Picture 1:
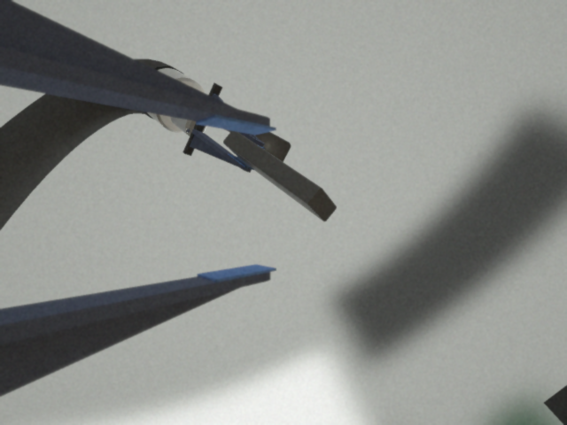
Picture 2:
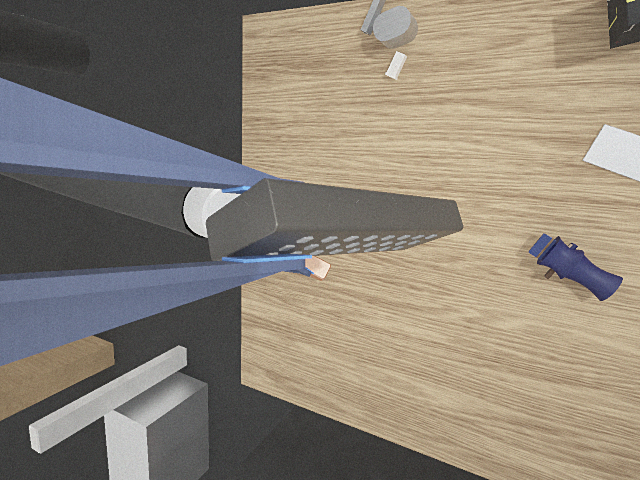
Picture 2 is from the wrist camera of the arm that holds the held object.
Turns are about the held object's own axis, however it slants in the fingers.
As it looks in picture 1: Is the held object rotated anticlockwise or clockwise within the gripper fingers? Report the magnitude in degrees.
clockwise, 18°

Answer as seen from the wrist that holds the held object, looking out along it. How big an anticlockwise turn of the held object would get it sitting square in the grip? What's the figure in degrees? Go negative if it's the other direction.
-18

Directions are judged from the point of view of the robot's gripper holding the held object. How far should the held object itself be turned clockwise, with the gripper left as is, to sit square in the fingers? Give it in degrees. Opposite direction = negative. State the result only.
+18

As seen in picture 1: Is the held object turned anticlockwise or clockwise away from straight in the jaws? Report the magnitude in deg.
clockwise, 18°

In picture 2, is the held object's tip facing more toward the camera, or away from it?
away
